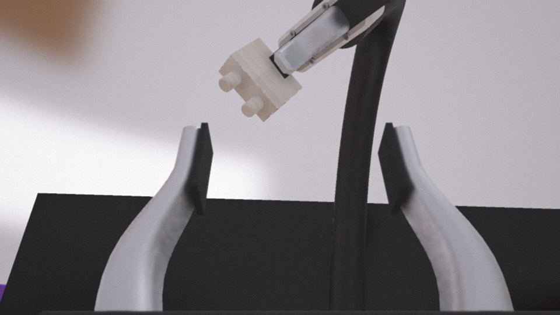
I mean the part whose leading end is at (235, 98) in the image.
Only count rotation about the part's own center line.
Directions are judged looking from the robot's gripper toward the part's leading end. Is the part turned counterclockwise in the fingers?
no
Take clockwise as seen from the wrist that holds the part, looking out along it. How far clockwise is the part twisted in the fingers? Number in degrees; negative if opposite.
7.3
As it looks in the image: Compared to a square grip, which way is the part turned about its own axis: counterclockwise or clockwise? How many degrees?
counterclockwise, 7.3°
